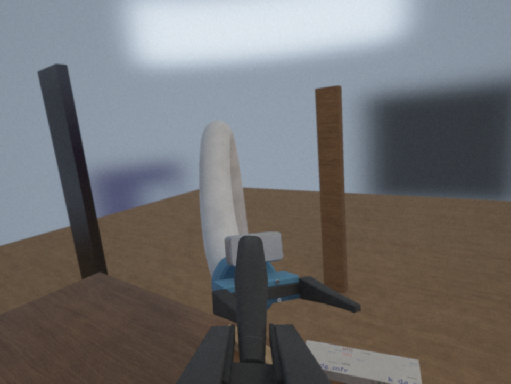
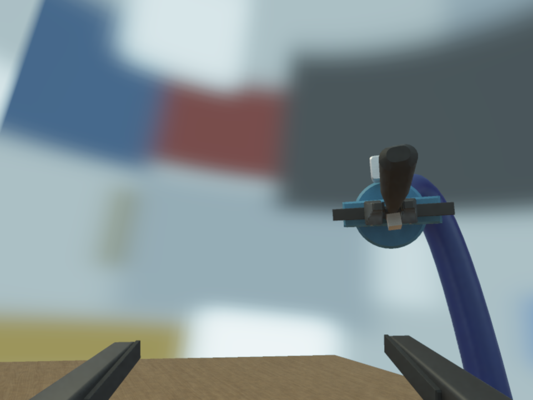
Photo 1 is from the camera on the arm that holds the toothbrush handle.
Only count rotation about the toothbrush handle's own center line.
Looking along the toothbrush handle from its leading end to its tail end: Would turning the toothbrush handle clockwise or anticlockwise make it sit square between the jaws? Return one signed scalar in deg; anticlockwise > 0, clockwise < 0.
-5
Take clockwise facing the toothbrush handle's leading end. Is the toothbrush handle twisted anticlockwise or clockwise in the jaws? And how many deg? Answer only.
5° anticlockwise
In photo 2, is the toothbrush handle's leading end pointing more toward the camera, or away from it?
Toward
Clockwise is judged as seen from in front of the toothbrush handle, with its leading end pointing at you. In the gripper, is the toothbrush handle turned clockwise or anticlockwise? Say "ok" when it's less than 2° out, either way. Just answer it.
Anticlockwise
